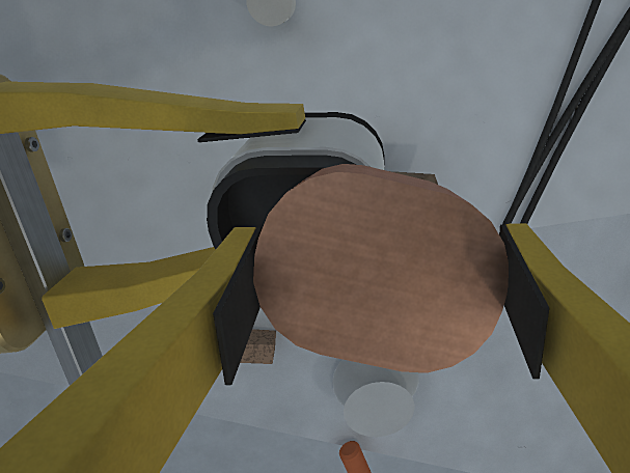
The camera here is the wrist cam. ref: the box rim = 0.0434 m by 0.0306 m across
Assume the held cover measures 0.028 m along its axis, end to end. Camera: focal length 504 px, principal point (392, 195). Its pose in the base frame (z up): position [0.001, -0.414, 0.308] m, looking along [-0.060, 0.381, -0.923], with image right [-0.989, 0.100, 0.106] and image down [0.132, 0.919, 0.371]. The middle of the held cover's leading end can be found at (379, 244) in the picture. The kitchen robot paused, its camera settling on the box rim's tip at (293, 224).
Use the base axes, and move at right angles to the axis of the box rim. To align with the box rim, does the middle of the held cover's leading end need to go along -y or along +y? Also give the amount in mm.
-y, 4.7 mm
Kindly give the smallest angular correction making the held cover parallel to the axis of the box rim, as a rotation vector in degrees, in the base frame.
[-14, 3, 1]
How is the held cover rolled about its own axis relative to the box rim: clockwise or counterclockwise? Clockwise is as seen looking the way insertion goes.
Clockwise
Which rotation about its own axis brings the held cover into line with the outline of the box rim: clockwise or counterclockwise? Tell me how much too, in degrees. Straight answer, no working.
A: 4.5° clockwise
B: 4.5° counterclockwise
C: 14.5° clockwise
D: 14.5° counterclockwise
D
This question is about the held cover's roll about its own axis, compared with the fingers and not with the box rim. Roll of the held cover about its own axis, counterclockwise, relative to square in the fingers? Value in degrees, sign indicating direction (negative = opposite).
-14.3
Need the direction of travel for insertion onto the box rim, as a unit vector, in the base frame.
[-0.08, 0.02, -1.00]
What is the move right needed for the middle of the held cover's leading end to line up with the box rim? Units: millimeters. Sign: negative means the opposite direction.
-22.0
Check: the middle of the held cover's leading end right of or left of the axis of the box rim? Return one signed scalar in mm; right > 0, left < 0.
22.0
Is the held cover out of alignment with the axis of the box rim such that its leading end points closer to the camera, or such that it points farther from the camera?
Farther
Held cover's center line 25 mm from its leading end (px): (382, 271)
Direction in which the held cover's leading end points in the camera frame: [-0.05, -0.12, 0.99]
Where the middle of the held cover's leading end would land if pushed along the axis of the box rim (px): (379, 232)
